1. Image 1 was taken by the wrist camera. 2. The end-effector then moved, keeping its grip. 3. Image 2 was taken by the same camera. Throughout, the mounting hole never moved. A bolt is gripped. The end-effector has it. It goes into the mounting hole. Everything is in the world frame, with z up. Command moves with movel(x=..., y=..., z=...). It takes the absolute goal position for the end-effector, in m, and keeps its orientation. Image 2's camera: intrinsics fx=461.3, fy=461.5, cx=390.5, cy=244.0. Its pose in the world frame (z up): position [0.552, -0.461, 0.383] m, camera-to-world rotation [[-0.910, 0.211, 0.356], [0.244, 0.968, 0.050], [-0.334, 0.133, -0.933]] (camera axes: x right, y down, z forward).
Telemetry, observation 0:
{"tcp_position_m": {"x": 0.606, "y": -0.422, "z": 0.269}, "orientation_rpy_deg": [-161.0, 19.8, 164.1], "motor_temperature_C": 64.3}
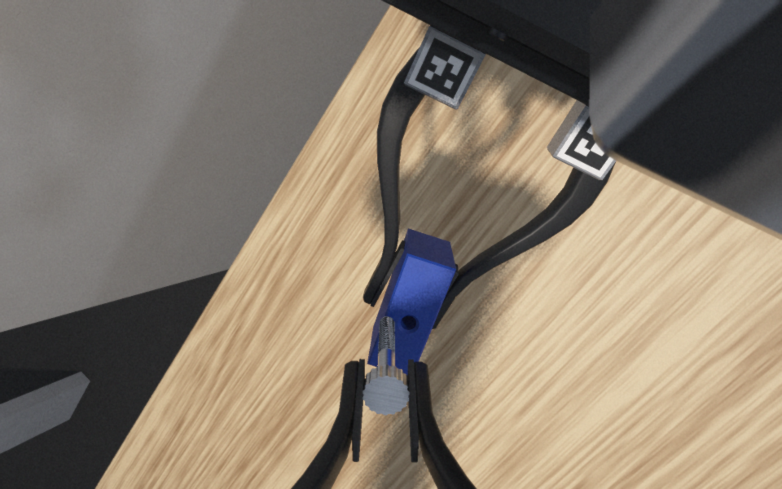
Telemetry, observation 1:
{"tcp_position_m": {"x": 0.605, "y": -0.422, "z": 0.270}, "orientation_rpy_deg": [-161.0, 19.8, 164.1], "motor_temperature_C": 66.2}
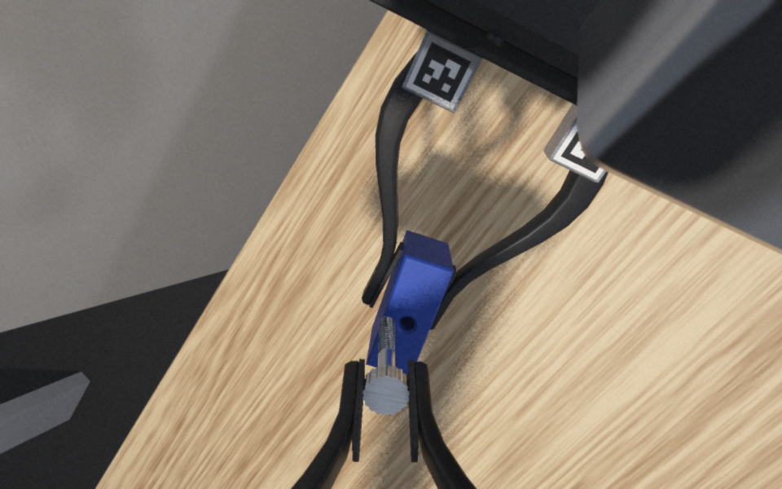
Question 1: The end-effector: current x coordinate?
0.605
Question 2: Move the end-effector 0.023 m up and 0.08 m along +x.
movel(x=0.685, y=-0.422, z=0.293)
